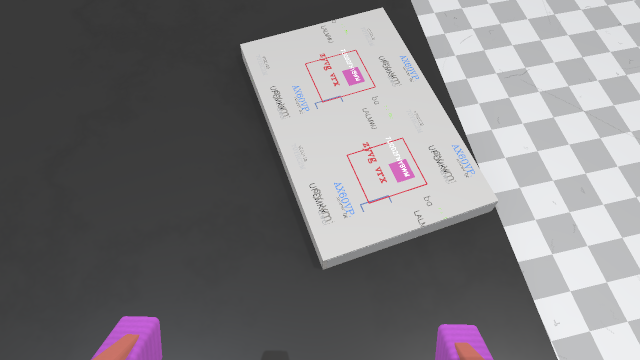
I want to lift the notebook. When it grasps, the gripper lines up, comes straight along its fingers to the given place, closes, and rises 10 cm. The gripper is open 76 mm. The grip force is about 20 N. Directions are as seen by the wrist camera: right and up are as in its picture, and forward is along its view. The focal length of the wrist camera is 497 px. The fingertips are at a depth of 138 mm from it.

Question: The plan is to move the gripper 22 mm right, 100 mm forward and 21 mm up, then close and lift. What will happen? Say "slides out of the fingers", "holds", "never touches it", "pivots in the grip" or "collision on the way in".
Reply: never touches it

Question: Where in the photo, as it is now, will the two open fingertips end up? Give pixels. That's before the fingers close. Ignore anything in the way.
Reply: [273, 227] and [432, 231]

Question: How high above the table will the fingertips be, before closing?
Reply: 21 mm
